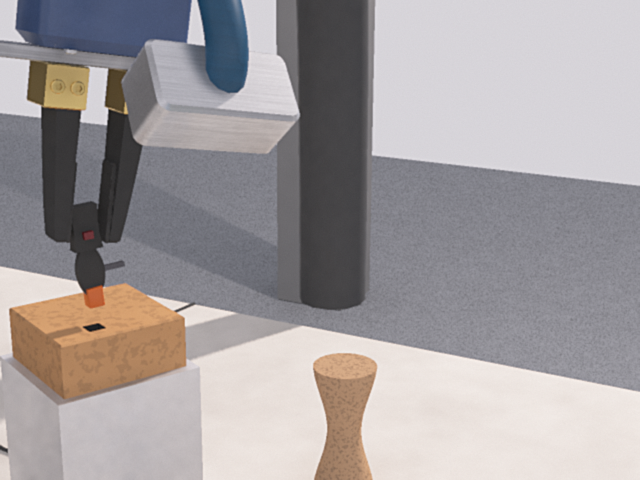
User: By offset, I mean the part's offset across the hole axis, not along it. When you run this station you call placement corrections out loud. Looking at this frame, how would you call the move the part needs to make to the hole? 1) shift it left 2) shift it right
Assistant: 1
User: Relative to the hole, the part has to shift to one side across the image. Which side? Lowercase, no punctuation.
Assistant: left
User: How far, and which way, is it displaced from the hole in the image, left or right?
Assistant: 1 mm right
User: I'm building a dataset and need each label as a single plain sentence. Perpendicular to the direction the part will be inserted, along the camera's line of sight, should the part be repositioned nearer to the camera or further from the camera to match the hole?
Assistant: It should be repositioned nearer to the camera.
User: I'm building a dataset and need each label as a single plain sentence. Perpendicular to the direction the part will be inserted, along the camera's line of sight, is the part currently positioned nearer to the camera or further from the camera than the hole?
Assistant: It is positioned further from the camera.
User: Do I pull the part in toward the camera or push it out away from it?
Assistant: Pull it in toward the camera, 4 mm.
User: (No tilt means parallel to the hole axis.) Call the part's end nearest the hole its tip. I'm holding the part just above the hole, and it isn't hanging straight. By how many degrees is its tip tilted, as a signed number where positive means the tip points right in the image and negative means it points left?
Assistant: 4.8°
